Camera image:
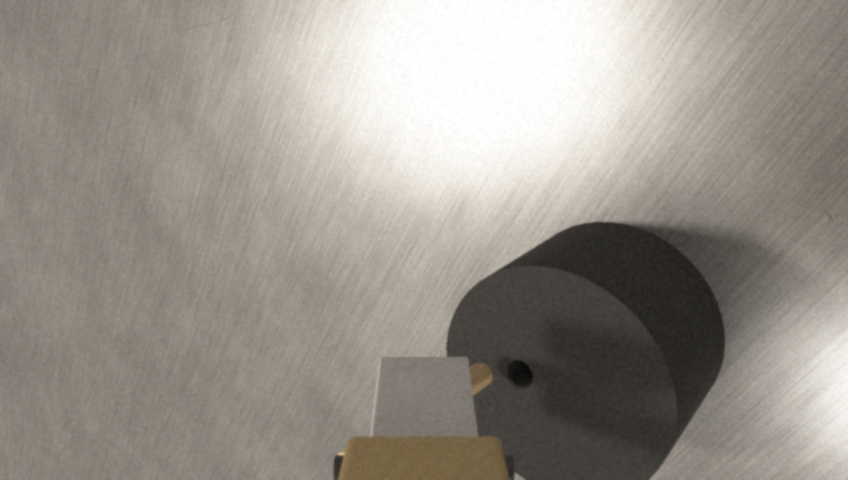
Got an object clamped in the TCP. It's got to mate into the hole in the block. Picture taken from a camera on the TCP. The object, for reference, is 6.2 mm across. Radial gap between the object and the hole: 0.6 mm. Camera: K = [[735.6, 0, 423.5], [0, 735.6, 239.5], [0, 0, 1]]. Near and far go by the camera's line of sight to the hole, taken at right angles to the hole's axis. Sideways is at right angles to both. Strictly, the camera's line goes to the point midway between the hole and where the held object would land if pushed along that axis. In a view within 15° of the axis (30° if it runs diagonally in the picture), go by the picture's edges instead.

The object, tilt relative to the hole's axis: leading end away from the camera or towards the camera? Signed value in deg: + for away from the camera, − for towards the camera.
3.3

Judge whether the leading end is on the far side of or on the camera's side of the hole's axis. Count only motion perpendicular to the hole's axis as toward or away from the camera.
Far side

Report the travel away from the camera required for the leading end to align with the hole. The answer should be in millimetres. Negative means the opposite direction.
-4.5

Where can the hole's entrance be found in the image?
[519, 374]

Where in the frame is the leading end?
[482, 374]

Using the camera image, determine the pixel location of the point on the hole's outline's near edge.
[527, 367]

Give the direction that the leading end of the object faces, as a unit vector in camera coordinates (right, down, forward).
[0.58, -0.21, 0.79]

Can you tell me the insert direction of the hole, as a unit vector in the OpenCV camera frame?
[0.58, -0.28, 0.77]

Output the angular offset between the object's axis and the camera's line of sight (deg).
38.6

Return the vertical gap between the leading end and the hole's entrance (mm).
6.1

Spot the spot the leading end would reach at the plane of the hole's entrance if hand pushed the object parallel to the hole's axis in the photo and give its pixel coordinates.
[494, 364]
